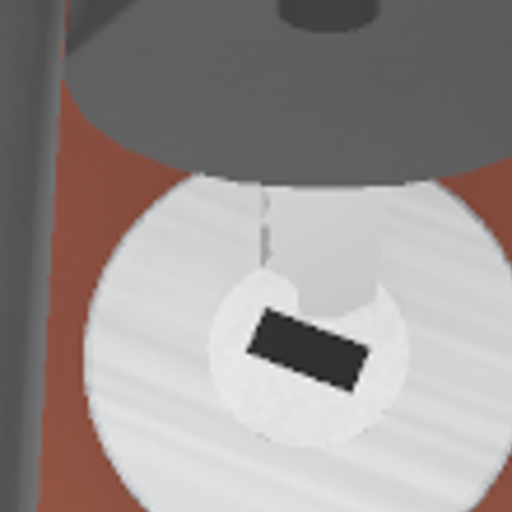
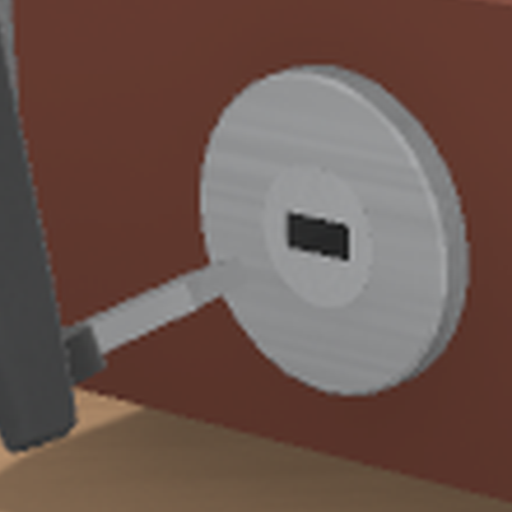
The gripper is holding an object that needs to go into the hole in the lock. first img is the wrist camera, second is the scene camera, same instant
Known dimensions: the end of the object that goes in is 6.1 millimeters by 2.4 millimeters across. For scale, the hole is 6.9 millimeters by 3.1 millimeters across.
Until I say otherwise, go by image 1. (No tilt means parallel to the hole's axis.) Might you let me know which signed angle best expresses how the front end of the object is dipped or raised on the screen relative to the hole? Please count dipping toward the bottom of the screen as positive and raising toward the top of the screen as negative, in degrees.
+3°

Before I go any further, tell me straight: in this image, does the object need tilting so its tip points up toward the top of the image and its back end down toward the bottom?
Yes

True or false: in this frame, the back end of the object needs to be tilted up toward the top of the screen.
False

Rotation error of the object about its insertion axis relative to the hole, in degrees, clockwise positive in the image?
-22
